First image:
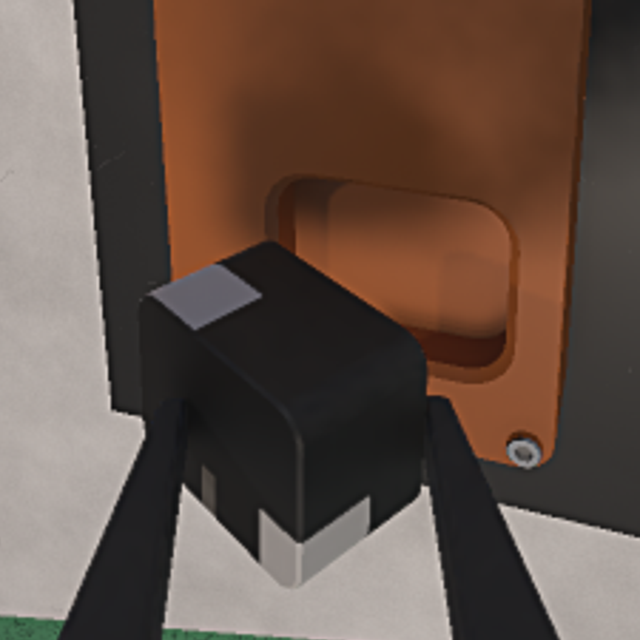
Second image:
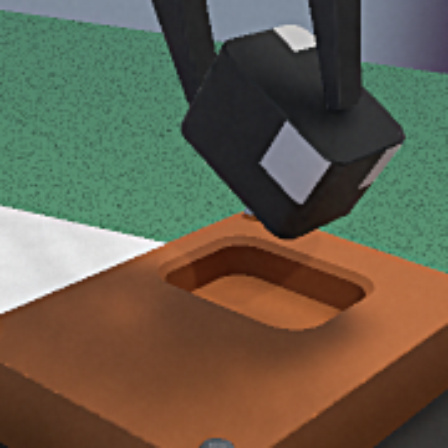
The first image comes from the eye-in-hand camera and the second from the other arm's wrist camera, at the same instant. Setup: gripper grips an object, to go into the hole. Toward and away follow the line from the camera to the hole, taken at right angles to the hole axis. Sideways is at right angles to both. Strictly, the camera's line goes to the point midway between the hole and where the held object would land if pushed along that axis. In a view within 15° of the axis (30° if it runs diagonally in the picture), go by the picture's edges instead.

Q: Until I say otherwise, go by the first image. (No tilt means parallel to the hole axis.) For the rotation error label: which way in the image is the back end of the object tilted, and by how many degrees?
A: Left, 28°

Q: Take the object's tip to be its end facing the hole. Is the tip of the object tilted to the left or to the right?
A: The tip is tilted to the right.

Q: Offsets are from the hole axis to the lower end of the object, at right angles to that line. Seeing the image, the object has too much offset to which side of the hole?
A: The left

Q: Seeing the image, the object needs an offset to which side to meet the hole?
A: The right

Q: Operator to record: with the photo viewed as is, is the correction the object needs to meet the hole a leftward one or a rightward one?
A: Rightward

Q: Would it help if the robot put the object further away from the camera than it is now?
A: Yes

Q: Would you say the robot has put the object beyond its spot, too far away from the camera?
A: No
